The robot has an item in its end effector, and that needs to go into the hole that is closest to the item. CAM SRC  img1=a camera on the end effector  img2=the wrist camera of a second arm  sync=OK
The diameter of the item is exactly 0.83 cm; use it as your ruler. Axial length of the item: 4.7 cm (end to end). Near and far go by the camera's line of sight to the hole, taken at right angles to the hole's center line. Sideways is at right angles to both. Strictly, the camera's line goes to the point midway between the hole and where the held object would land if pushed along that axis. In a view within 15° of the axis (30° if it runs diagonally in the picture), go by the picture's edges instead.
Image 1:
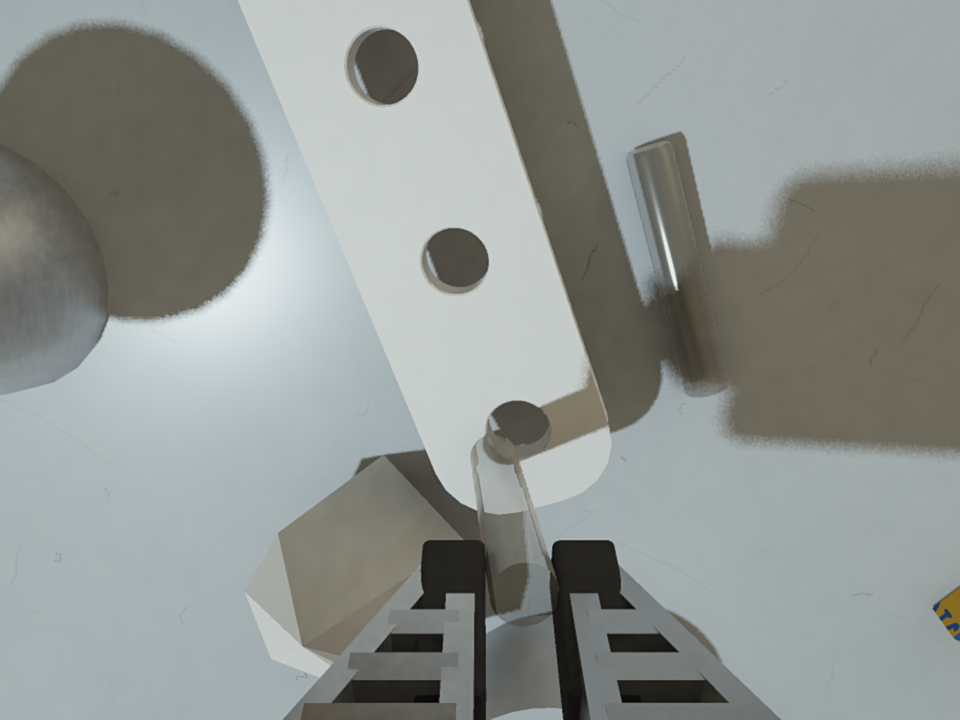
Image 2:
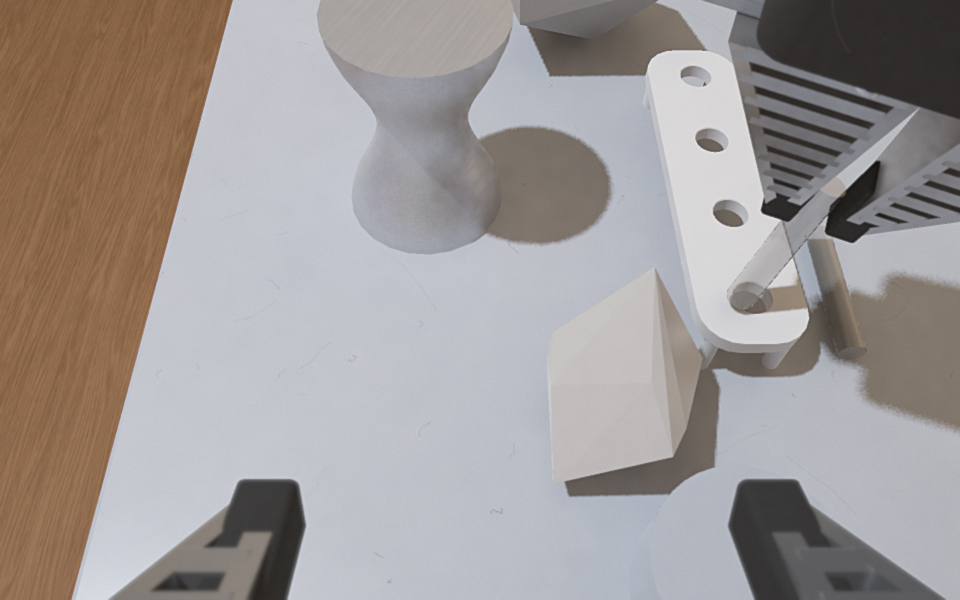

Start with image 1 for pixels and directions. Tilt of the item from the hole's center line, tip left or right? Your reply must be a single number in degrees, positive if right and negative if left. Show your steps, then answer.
Tip at (493, 455)
30 mm back along its center line: (510, 530)
If it were straight, that would be at (476, 552)
The difference has a component of 30.0 px right
At about 7.19 px/mm, that's 30.0 / 7.19 = 4.2 mm
Its tail end leans asin(4.2 / 30) = 8° that way, so its tip points left
Answer: -8
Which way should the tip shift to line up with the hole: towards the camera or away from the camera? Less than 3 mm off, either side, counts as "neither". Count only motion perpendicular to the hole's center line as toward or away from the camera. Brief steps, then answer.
Image 1: tip at (493, 455), hole at (518, 430)
Image 2: tip at (738, 298), hole at (752, 297)
Let g be the gap along the axis, d the offset away from image 1's camera, and s the offset to the right in image 1
s ≈ -3.8 mm
In image 1 it looks 4.9 mm out along the axis: 0.43 g + 0.9 d + 0.03 s = 4.9
In image 2 it looks -2.2 mm out along the axis: 0.62 g - 0.77 d + 0.12 s = -2.2
Solving: g = 2.6 mm, d = 4.3 mm
Answer: Towards
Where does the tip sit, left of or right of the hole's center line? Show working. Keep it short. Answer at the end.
Tip at (493, 455), hole at (518, 430)
Gap along the axis ≈ 2.5 mm
Pushed straight in, it lands at (494, 448)
Its miss has a component of 21.1 px left
Scale that way ≈ 5.6 px/mm
Offset = 21.1 / 5.6 = 3.8 mm
Answer: Left
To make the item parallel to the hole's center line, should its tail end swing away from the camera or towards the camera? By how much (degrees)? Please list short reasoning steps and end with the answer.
Tip at (493, 455)
30 mm back along its center line: (510, 530)
If it were straight, that would be at (476, 552)
The difference has a component of 25.1 px towards the camera
At about 6.14 px/mm, that's 25.1 / 6.14 = 4.1 mm
Its tail end leans asin(4.1 / 30) = 8° that way, so its tip points away from the camera
Answer: 8 degrees away
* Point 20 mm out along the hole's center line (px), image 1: (512, 485)
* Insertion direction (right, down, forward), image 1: [0.09, -0.34, 0.94]
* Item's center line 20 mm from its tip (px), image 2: (773, 255)
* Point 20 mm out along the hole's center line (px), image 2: (775, 257)
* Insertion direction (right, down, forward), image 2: [-0.02, 0.54, 0.84]
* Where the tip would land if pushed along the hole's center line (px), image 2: (736, 303)
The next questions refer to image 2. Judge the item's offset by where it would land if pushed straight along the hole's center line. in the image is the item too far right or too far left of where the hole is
too far left
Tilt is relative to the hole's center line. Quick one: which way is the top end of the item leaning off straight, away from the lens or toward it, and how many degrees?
Away from the lens, 9°
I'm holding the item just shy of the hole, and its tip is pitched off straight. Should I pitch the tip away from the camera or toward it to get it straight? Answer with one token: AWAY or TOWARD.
AWAY
